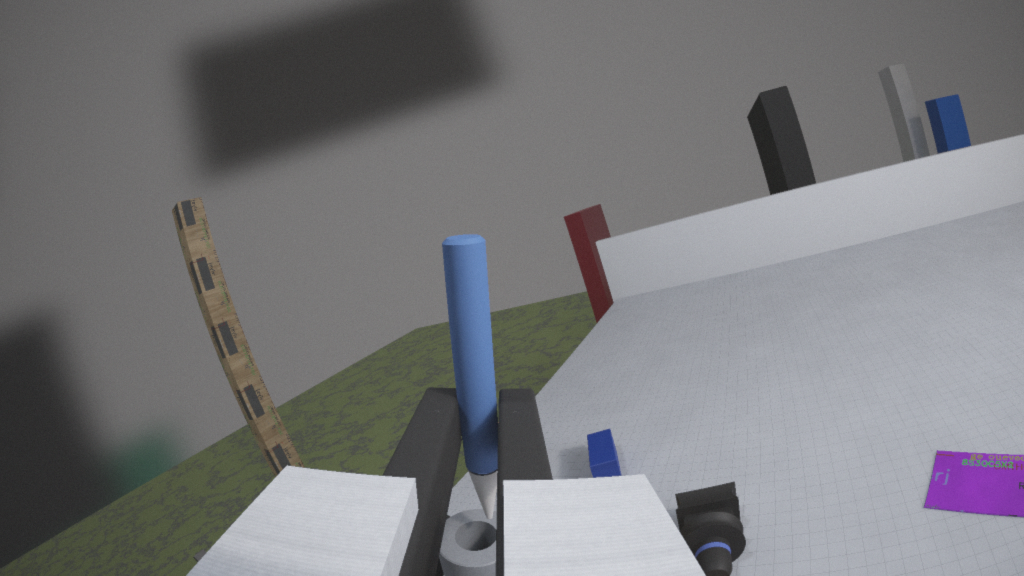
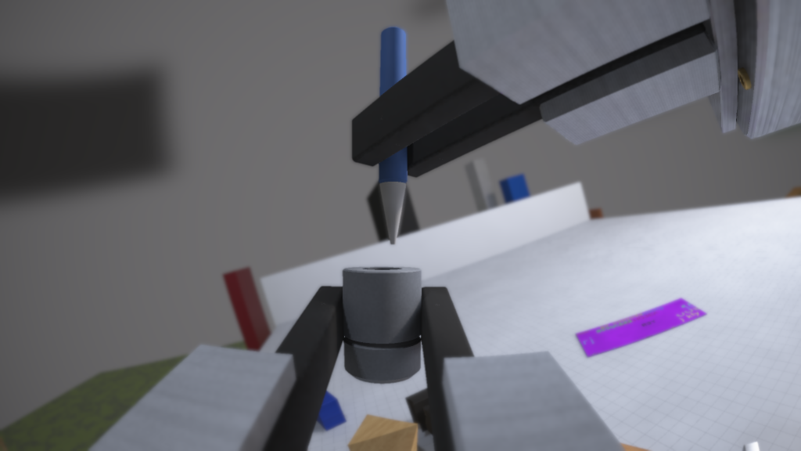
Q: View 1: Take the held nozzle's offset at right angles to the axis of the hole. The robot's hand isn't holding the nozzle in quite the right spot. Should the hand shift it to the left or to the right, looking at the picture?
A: It should shift it to the left.
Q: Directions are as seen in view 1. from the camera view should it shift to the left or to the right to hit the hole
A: to the left
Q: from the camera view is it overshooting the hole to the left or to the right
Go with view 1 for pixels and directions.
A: to the right
